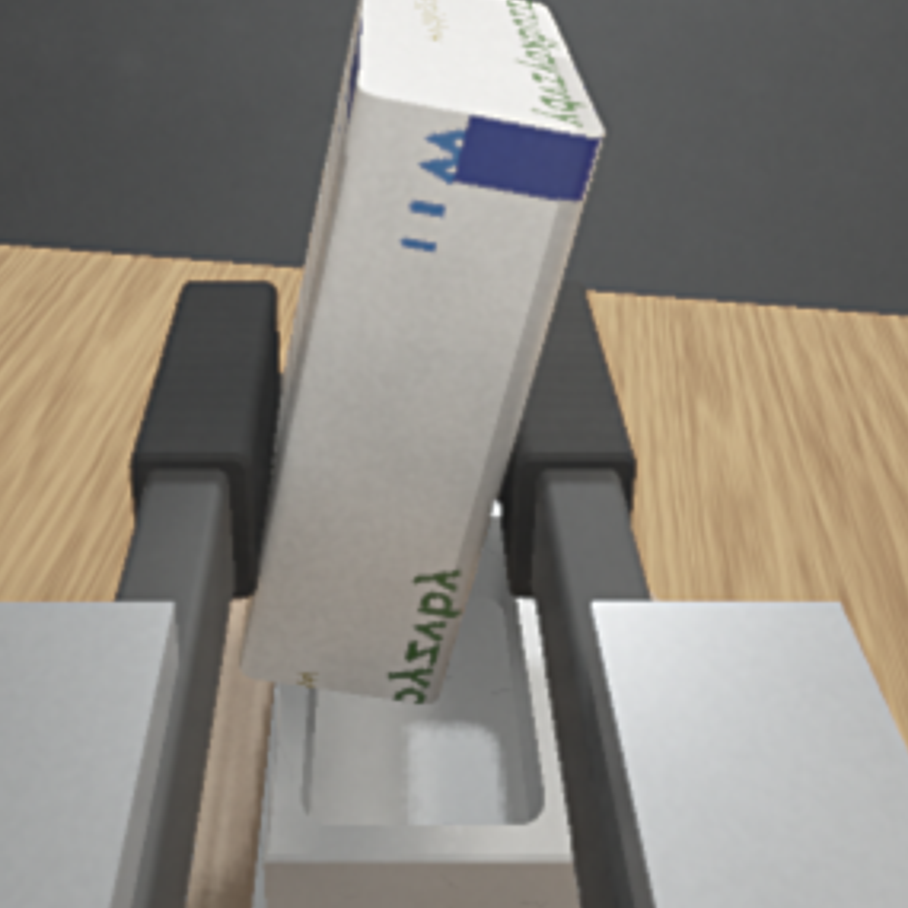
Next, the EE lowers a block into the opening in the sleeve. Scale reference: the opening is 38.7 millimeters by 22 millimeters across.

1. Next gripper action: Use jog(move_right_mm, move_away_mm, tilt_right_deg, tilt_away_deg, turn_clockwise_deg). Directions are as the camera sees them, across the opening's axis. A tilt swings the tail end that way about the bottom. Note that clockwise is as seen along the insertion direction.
jog(7.9, -10.2, -12, -1, 0)

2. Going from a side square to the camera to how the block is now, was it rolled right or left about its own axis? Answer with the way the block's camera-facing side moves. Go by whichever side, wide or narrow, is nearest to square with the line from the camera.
Right
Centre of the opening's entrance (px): (418, 645)
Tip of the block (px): (344, 553)
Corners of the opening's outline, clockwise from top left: (320, 512), (506, 512), (549, 825), (299, 825)
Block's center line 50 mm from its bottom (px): (442, 147)
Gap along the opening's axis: 2.5 mm
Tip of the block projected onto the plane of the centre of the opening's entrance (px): (344, 570)
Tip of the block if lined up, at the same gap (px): (418, 627)
